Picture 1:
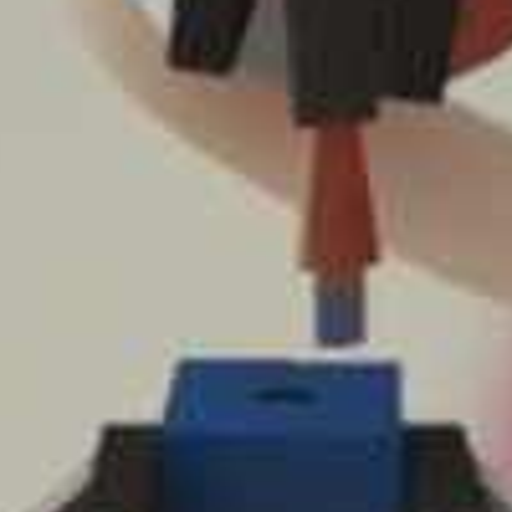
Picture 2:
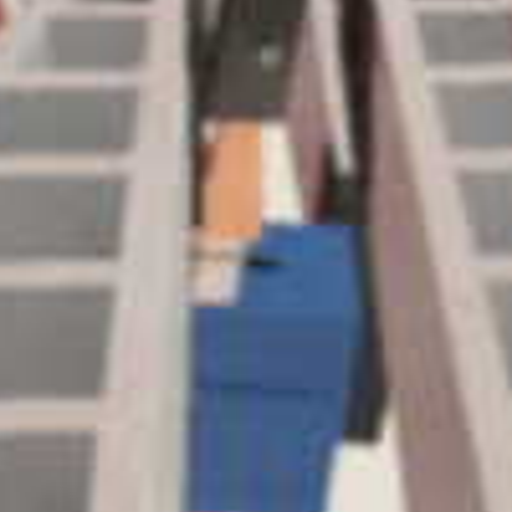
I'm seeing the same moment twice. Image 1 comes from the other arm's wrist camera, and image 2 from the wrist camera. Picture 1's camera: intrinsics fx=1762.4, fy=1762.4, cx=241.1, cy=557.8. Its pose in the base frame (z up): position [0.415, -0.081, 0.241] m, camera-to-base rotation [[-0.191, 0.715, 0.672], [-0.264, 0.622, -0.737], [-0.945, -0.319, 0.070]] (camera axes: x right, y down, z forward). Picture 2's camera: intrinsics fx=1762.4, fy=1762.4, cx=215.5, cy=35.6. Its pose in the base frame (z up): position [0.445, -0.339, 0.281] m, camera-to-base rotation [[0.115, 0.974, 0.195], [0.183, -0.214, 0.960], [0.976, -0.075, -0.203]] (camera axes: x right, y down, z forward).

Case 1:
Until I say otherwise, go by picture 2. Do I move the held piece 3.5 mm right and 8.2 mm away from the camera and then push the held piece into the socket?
No. Tilt the held piece's tail end 3° left, pivoting on its tip. Roll it 14° clockwise, as seen from its tail end. Then make that move, and push it straight in.
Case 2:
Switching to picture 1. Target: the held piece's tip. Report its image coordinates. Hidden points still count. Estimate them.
(340, 344)
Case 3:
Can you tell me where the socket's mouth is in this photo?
(285, 395)
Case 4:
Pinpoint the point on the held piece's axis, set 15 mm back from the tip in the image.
(335, 159)
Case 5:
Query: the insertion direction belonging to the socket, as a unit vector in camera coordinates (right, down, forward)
[0.01, 0.89, 0.46]
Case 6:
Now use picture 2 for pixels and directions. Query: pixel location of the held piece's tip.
(210, 297)
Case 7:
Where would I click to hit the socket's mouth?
(254, 263)
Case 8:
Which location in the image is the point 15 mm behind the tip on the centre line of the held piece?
(236, 146)
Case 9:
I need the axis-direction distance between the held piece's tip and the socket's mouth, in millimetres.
1.3
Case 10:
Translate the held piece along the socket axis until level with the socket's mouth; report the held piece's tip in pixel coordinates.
(208, 309)
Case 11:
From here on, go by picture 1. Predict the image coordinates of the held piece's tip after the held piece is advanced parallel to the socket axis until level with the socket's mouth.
(339, 359)
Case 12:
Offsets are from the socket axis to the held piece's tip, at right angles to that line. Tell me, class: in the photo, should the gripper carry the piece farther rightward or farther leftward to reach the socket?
It should carry it farther leftward.
